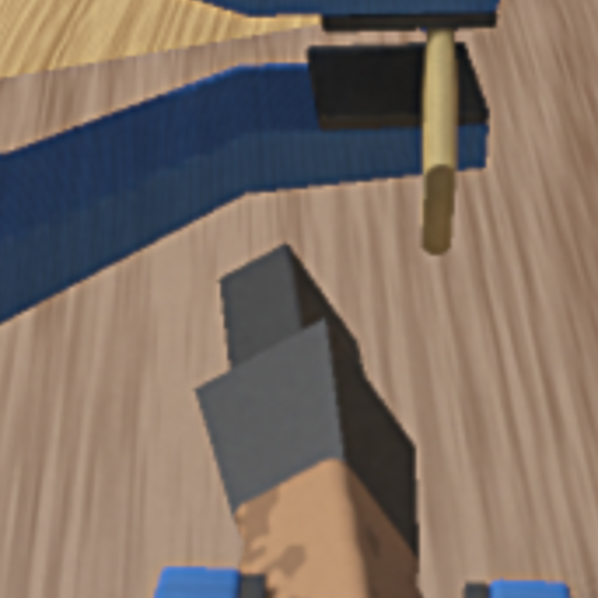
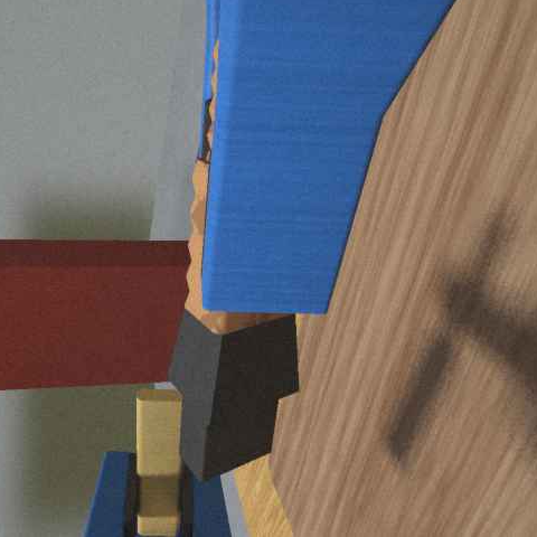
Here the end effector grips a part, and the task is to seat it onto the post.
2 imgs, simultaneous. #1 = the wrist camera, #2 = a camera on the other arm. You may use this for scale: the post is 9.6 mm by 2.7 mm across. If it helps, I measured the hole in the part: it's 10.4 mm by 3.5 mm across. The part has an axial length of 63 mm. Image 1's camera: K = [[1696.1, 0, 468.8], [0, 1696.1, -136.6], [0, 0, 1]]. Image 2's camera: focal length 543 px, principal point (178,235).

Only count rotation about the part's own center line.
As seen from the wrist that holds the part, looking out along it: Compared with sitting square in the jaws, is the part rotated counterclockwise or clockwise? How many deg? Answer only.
counterclockwise, 30°

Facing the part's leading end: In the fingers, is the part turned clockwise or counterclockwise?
clockwise

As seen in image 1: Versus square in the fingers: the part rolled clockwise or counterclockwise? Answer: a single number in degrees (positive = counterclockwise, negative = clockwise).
30

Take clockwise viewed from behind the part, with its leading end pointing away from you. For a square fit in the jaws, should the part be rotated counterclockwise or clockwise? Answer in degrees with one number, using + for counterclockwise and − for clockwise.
-30
